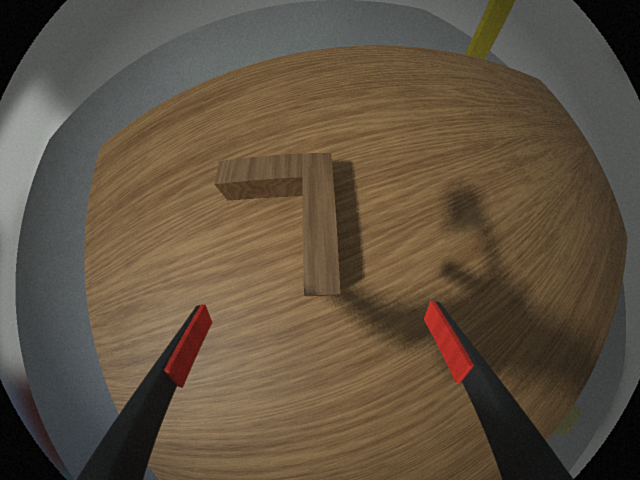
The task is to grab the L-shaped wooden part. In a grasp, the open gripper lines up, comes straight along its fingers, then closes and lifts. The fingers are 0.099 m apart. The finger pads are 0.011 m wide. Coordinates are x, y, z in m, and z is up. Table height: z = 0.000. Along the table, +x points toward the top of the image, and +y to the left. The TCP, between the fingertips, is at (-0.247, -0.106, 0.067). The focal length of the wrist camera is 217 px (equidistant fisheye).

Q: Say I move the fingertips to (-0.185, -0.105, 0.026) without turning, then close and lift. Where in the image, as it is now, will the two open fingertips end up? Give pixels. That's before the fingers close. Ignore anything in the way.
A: (244, 218) and (388, 216)

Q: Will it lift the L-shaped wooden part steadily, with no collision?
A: Yes
